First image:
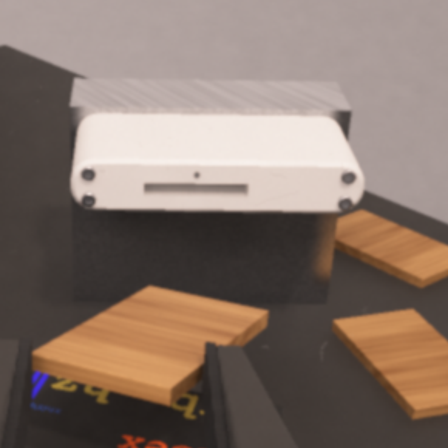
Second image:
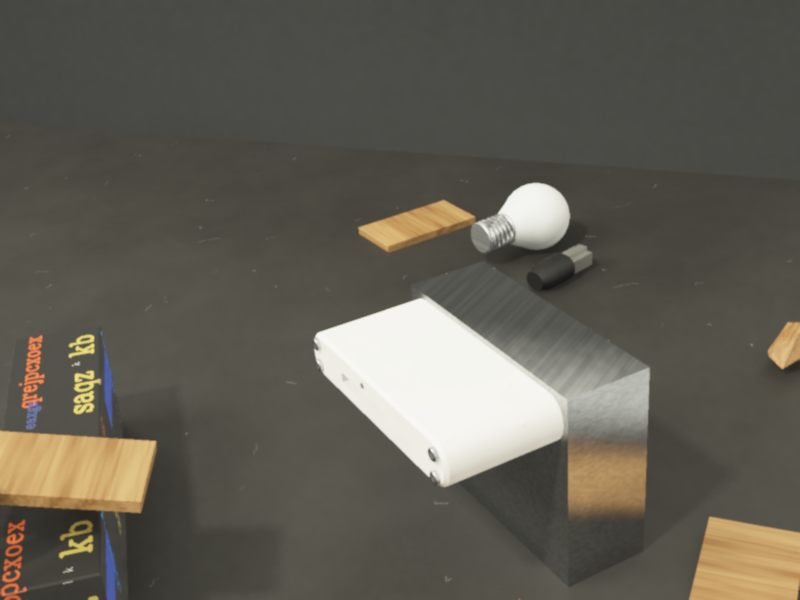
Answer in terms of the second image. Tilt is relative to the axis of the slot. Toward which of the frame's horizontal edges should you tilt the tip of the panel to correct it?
Toward the top edge
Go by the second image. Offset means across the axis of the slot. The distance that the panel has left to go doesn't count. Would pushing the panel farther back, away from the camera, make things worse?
Yes
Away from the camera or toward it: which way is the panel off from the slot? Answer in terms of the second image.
away
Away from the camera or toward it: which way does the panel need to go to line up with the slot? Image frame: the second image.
toward
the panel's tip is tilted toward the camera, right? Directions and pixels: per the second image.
yes
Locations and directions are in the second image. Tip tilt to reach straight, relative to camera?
16° away from the camera.
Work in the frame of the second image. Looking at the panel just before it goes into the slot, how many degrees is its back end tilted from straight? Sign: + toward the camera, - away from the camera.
-16°
